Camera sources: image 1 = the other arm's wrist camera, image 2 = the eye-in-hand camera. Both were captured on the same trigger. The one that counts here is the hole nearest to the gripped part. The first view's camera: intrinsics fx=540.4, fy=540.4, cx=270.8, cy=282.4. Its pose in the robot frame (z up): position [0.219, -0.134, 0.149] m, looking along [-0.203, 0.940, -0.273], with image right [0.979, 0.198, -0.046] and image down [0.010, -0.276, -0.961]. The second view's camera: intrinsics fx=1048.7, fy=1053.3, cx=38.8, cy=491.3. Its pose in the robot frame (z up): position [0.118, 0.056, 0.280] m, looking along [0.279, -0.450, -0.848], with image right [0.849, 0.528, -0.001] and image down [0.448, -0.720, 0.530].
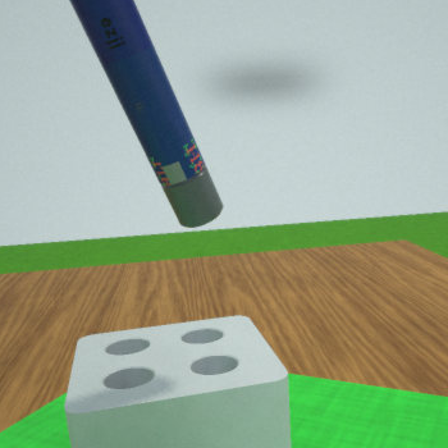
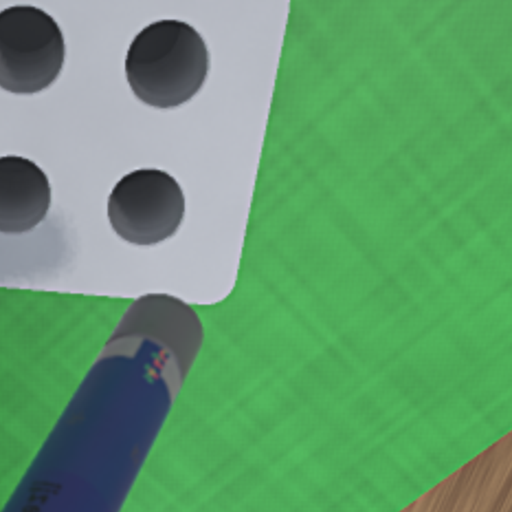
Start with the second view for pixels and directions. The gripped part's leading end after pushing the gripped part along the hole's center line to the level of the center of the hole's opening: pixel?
(140, 231)
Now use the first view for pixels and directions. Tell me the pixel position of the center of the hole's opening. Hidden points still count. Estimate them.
(214, 363)
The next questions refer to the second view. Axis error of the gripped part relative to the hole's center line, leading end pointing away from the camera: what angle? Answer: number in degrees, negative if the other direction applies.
-3
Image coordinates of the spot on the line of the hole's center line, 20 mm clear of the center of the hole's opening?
(155, 242)
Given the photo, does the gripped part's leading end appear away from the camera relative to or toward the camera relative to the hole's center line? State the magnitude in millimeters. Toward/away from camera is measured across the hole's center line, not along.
Away, 4.2 mm
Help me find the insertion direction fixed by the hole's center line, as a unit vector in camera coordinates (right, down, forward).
[0.00, -0.53, 0.85]
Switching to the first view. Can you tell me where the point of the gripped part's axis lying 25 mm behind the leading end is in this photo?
(164, 134)
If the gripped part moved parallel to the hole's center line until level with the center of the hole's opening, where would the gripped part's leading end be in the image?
(215, 370)
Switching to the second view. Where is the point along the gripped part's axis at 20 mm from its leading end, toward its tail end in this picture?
(124, 398)
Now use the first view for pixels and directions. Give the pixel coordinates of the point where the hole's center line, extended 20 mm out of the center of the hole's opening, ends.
(209, 303)
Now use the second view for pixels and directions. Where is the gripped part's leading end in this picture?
(164, 327)
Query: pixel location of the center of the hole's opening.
(146, 208)
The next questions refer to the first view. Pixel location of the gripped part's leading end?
(202, 216)
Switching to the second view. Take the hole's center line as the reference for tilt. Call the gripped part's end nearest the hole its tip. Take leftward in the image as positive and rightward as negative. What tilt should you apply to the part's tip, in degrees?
24°
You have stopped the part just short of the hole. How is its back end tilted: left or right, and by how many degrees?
Left, 24°
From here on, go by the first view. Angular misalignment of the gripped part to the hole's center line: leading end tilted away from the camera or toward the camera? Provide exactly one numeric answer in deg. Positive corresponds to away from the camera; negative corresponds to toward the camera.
15
